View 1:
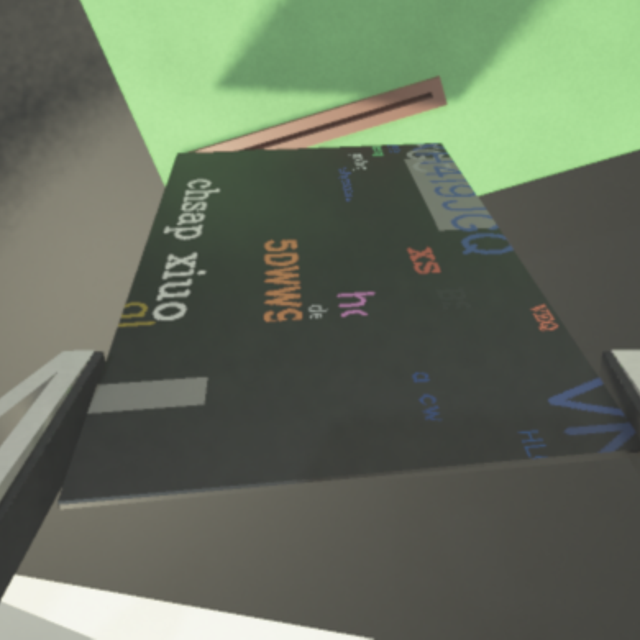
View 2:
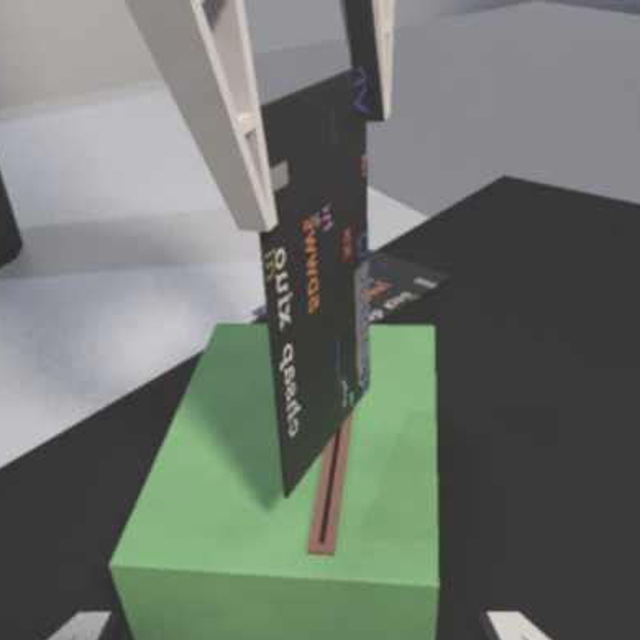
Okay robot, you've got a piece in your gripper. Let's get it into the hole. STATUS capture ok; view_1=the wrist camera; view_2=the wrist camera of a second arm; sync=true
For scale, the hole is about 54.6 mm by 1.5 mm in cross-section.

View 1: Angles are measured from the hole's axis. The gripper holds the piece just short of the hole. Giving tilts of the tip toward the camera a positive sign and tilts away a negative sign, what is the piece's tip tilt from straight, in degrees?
-2°
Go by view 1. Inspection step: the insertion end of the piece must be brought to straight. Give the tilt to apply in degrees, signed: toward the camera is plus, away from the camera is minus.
2°
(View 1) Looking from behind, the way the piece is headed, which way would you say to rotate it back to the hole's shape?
Counterclockwise.
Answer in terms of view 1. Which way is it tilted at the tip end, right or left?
left
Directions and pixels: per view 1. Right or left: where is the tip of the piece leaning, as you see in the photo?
left
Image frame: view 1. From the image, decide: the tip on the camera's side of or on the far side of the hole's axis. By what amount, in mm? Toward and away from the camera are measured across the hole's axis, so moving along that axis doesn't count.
0.0 mm
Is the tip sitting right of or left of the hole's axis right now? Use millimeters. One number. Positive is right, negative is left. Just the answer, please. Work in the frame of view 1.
0.2
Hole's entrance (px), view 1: [312, 131]
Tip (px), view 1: [311, 149]
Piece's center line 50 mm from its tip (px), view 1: [332, 275]
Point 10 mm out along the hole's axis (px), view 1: [311, 148]
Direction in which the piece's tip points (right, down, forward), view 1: [-0.12, -0.34, 0.93]
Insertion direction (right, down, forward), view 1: [-0.04, -0.37, 0.93]
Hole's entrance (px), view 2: [333, 467]
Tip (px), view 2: [331, 437]
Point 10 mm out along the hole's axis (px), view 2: [331, 438]
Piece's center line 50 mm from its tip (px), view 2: [322, 255]
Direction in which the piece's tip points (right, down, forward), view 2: [0.06, 0.85, 0.52]
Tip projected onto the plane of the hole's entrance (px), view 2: [333, 466]
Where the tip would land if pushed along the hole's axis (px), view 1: [313, 131]
